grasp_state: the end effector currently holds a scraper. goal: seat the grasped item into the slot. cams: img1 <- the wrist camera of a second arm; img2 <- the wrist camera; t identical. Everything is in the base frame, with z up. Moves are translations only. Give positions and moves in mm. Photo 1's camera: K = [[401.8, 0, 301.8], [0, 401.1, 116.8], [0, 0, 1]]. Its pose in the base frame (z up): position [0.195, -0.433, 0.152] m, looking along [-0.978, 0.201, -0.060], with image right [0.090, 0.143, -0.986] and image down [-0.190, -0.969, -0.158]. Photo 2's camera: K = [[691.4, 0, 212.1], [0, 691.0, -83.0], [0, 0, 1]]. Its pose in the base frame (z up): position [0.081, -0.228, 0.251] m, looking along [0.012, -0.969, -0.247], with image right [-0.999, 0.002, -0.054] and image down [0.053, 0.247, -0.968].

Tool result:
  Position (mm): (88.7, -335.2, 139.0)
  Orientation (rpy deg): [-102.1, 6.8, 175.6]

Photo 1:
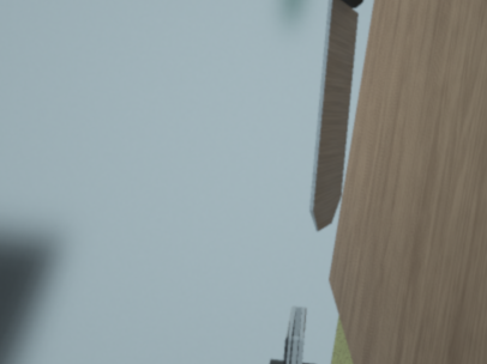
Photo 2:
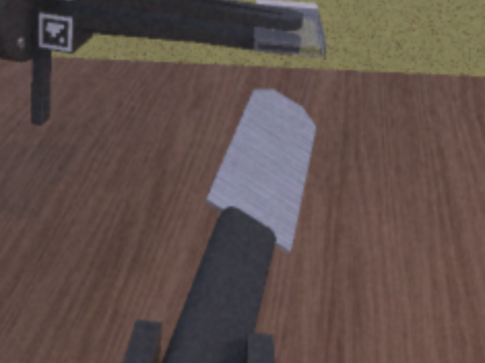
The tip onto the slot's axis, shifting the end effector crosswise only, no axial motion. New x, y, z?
(86.4, -335.4, 144.9)
